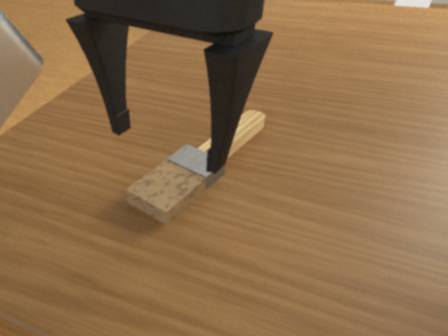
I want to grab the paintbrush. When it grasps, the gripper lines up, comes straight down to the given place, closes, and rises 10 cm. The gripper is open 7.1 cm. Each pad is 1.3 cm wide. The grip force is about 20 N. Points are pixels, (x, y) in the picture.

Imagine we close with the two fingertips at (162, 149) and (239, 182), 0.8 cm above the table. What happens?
It's held firmly, and lifts cleanly.
